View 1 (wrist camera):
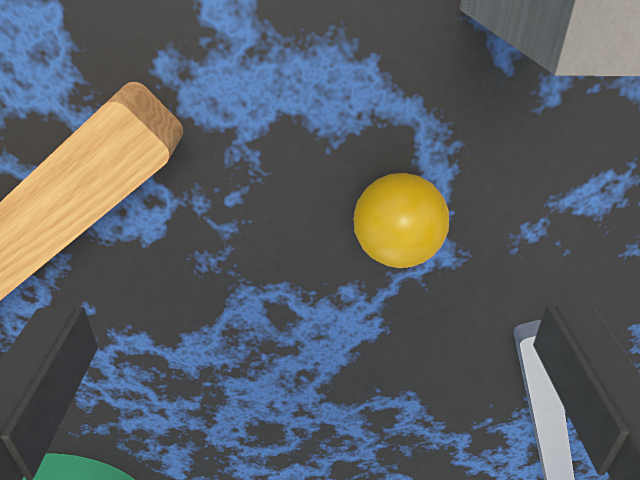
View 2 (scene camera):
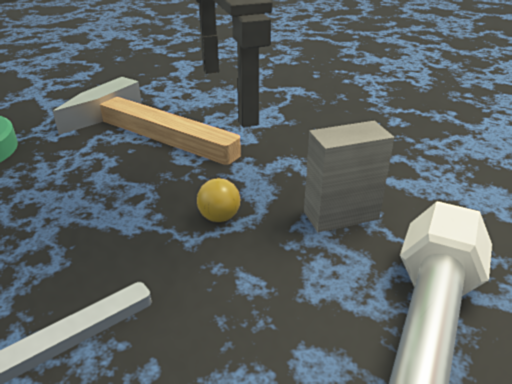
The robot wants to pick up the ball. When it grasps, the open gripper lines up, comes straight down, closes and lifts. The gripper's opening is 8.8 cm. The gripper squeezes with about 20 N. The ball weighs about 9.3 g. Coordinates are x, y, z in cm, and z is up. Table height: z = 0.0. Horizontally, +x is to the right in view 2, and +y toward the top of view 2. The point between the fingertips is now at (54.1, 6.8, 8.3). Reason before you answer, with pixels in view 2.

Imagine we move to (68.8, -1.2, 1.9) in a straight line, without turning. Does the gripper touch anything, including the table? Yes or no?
Path of the gripper's tip: (227, 94) to (459, 238)
Height above the table: 8.3 cm to 1.9 cm
After 11.6 cm, a finger hits the dumbbell at (429, 231).
Answer: Yes
